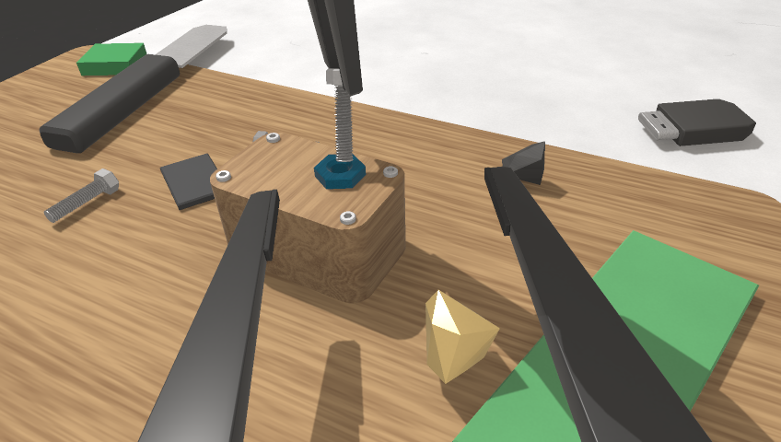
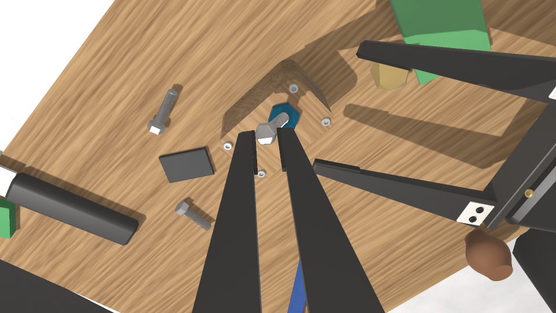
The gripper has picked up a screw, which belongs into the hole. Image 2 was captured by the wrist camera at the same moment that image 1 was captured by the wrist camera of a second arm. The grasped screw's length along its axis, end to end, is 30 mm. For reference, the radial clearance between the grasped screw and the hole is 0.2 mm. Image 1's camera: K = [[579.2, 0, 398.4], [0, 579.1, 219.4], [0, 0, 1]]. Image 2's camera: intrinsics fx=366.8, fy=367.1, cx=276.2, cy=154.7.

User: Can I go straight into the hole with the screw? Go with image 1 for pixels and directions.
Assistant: Not yet. Swing the screw's back end 4.5° to the left and 24.3° nearer to the camera, pivoting on its tip. Move the screw 1.9 mm to the left and 0.6 mm nearer to the camera. Then guide it straight in.
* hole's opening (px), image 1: (339, 165)
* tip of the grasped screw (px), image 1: (344, 160)
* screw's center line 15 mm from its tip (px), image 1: (343, 115)
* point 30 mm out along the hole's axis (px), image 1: (330, 83)
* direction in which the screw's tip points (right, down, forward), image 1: [-0.01, 0.97, 0.26]
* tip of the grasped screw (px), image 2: (283, 117)
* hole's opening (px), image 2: (284, 119)
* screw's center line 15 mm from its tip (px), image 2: (274, 125)
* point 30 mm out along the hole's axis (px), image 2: (289, 148)
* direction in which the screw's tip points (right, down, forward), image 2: [0.33, -0.37, 0.87]
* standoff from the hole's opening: 1.4 mm
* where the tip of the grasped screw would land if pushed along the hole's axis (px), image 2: (283, 116)
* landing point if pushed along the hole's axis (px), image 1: (344, 164)
